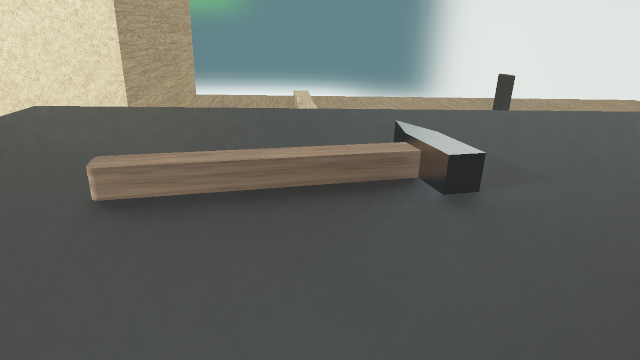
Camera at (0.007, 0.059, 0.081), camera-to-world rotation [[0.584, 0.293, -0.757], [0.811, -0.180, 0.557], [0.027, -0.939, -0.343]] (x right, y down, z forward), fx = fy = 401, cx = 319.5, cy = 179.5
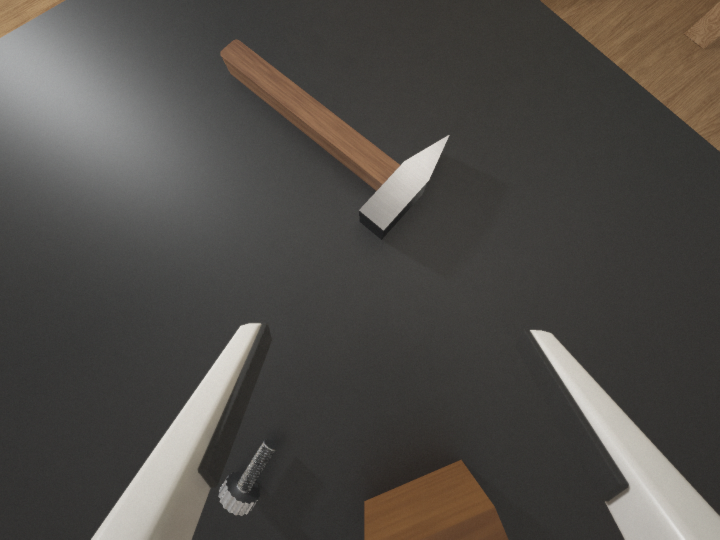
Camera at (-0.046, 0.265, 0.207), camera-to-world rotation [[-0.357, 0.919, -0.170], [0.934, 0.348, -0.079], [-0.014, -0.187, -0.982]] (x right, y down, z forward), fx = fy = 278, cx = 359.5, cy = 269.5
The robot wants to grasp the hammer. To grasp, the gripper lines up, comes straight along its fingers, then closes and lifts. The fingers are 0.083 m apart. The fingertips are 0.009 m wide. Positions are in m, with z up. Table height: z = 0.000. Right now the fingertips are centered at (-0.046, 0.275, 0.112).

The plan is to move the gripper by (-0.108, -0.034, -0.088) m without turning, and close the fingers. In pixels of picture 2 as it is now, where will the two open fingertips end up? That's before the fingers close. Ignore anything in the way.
(329, 168) and (445, 169)

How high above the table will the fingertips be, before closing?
0.024 m

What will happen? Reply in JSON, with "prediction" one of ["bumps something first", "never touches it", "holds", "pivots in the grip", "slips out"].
{"prediction": "slips out"}
